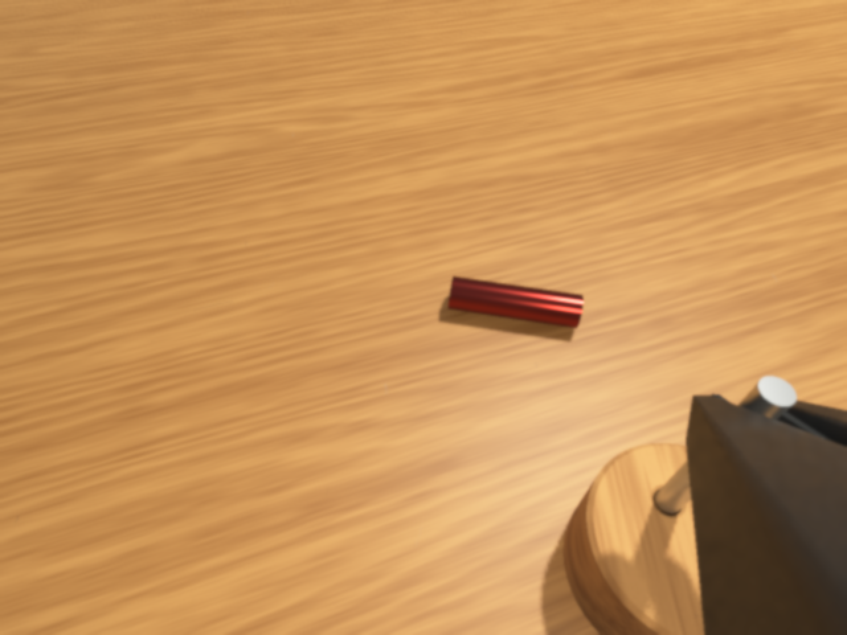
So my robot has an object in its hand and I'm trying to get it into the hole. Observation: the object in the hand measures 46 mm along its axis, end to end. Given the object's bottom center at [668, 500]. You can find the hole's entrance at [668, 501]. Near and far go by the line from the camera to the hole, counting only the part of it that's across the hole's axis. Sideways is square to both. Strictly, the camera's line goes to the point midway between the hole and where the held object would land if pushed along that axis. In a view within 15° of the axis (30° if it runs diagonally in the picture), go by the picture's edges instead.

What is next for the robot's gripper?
It's lined up and straight, so push it straight in.

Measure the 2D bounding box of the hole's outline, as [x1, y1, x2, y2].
[653, 487, 683, 515]

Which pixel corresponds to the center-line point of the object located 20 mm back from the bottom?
[706, 462]

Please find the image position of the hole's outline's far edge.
[676, 492]

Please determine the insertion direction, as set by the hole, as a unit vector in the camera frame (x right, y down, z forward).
[-0.01, 0.63, 0.78]

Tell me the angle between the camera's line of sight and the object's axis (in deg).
32

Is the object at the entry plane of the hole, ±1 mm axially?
yes

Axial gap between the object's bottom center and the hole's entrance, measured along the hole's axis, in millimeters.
0 mm

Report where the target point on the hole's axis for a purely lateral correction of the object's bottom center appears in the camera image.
[668, 500]

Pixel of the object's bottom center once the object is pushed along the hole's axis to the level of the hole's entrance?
[668, 500]
